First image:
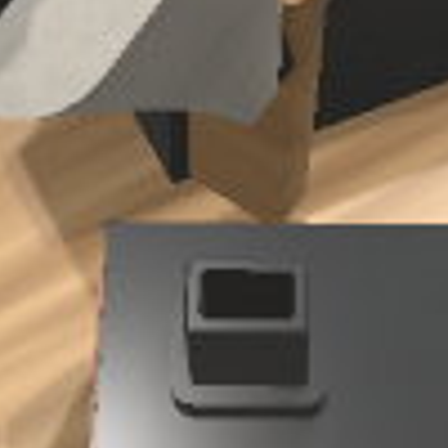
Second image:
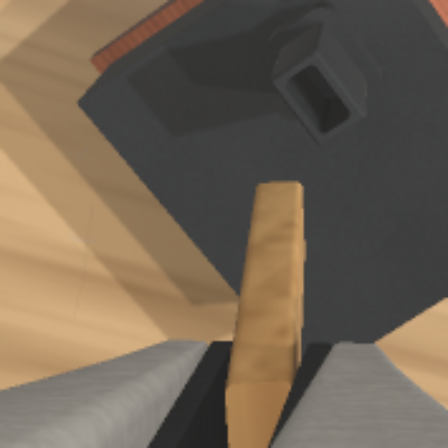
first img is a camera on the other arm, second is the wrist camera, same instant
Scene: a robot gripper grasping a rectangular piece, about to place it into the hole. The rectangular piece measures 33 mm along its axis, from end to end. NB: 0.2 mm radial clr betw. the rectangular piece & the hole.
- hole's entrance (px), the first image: [247, 295]
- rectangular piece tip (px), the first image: [248, 181]
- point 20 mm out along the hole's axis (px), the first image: [242, 207]
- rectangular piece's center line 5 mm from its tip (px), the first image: [250, 152]
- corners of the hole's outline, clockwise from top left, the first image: [199, 269], [296, 270], [295, 321], [197, 319]
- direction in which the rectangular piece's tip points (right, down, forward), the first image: [-0.04, 0.46, 0.89]
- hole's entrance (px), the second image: [317, 99]
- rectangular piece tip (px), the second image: [280, 220]
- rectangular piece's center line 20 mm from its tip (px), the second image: [270, 329]
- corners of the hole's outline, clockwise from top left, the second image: [281, 83], [313, 62], [352, 115], [321, 136]
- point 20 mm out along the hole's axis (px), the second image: [305, 159]
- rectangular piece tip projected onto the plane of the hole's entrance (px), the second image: [304, 114]
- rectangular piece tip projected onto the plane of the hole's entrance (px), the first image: [254, 321]

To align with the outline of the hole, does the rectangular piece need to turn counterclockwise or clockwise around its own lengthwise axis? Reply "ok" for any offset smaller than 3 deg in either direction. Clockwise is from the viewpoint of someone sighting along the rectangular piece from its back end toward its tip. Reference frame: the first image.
counterclockwise

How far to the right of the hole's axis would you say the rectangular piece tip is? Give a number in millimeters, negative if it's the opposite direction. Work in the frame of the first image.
1

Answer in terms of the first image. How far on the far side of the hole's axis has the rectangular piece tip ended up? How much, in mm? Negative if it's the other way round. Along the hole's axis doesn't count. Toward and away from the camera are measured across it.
-3

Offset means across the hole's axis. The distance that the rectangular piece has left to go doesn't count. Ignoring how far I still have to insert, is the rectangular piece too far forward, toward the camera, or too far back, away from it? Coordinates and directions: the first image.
It's too far forward.
